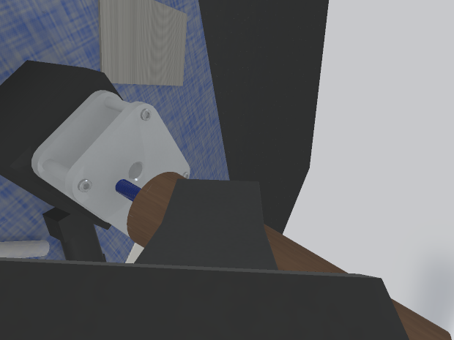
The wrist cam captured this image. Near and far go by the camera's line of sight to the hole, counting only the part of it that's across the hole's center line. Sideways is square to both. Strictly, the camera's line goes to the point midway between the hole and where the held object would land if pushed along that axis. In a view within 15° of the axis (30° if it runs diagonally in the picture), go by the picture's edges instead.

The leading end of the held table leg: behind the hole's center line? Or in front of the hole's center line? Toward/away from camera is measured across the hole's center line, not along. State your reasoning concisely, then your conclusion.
Leading end at [121, 185], hole at [136, 171]
Gap along the axis ≈ 2.1 mm
Pushed straight in, it lands at [117, 183]
Its miss has a component of 10.5 px toward the viewer
Scale that way ≈ 1.72 px/mm
Offset = 10.5 / 1.72 = 6.1 mm
Answer: in front
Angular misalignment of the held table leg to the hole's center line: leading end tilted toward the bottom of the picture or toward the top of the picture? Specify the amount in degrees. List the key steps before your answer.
Leading end at [121, 185]
20 mm back along its center line: [155, 206]
If it were straight, that would be at [157, 204]
The difference has a component of 1.9 px toward the bottom of the picture
At about 2.78 px/mm, that's 1.9 / 2.78 = 0.7 mm
Its tail end leans asin(0.7 / 20) = 2° that way, so its leading end points toward the top of the picture
Answer: up, 2°
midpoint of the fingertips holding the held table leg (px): [218, 231]
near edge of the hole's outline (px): [131, 168]
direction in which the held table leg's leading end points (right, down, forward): [-0.81, -0.36, 0.47]
